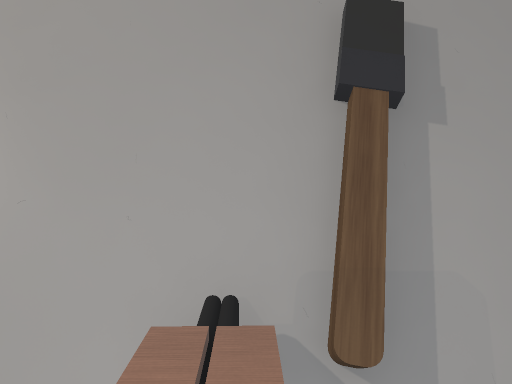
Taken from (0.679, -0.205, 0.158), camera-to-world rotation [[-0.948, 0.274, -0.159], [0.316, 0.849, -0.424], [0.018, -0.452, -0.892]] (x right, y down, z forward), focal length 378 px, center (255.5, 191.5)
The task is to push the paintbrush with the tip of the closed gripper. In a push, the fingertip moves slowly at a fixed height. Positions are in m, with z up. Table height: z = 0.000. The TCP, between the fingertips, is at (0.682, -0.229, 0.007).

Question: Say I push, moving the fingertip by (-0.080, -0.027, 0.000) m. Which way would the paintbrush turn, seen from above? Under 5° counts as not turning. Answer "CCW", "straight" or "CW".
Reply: CCW
